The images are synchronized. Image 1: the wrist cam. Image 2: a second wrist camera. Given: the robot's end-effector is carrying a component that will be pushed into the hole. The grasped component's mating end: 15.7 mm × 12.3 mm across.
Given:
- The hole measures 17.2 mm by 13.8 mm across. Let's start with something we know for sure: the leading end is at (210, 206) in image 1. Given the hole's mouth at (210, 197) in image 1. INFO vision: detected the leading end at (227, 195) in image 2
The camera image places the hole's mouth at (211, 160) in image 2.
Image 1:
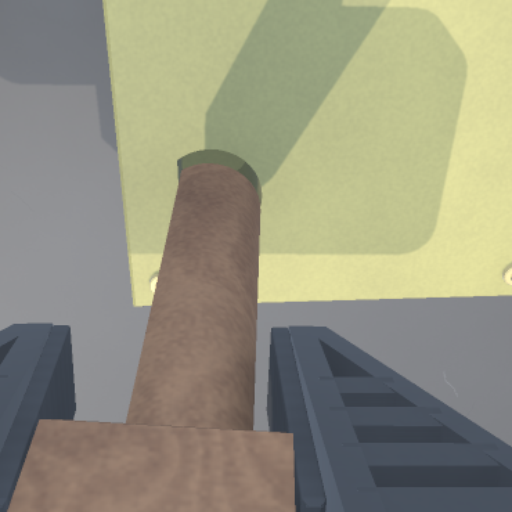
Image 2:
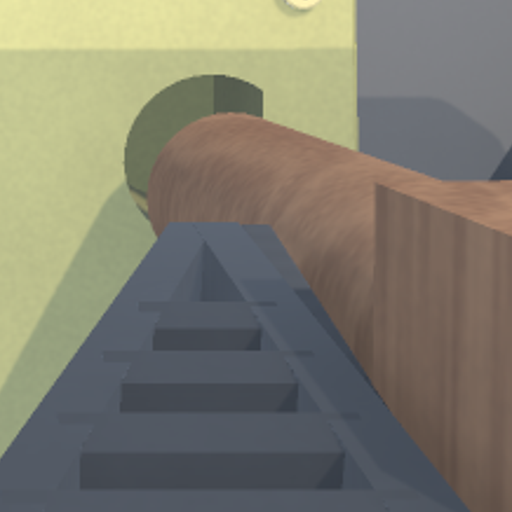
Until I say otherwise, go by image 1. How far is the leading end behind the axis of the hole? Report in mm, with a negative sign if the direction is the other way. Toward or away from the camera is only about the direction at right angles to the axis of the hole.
-2.0
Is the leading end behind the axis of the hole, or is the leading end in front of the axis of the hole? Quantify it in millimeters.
in front, 2.0 mm
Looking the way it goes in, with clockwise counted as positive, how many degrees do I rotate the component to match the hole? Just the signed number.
-2
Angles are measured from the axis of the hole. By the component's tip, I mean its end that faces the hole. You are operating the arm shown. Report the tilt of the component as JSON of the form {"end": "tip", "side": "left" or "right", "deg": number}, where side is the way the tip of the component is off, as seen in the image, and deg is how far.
{"end": "tip", "side": "right", "deg": 5}
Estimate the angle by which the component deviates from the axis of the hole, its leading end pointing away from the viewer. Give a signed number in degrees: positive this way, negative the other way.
-2
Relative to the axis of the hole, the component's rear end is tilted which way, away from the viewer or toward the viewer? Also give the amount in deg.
away, 2°
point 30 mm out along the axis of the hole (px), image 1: (214, 302)
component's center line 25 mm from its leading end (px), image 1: (197, 303)
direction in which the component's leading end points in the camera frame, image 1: [0.04, -0.59, 0.80]
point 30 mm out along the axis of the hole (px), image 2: (294, 233)
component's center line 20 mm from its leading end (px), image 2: (307, 241)
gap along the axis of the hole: 6.8 mm
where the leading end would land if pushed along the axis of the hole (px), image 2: (212, 180)
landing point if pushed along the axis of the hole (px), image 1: (209, 186)
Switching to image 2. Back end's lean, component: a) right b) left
a
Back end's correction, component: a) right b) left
b
